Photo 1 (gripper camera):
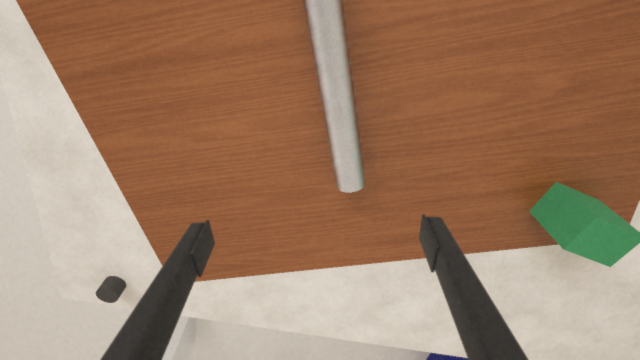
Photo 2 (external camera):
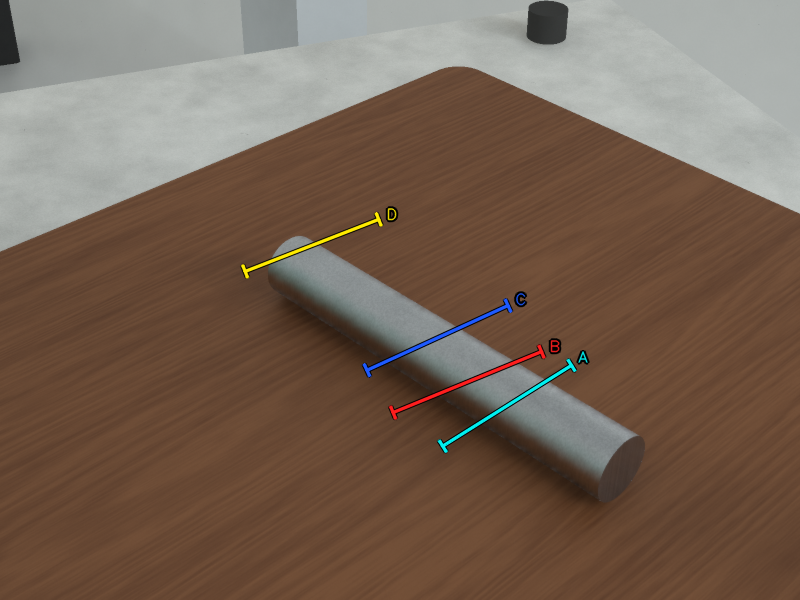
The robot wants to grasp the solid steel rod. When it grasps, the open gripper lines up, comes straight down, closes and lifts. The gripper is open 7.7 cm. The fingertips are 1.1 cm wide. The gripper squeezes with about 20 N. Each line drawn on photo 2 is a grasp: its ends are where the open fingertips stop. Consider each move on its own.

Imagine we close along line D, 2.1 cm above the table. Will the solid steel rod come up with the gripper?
No

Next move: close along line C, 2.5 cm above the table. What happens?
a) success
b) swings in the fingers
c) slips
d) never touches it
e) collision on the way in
c
